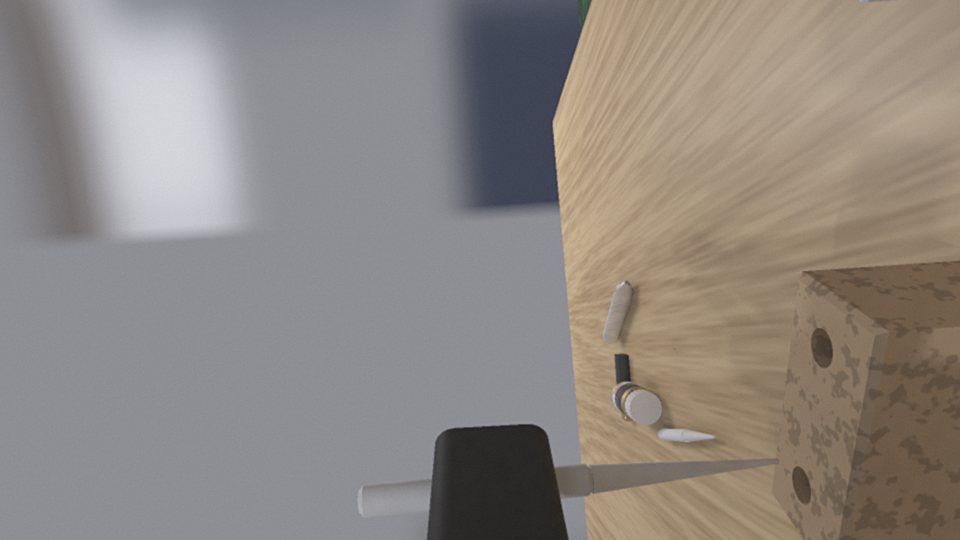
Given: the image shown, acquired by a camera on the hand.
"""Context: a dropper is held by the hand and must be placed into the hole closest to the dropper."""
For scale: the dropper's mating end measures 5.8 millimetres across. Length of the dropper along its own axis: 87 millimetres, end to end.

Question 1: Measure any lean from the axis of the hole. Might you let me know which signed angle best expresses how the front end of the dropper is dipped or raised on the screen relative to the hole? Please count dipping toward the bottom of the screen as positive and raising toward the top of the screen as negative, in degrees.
-2°
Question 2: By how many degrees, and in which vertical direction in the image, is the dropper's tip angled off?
2° up
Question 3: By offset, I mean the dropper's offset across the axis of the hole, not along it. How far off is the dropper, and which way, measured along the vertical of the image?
5 mm toward the top
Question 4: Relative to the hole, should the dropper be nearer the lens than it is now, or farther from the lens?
Farther
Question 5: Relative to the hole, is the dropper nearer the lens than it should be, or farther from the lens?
Nearer
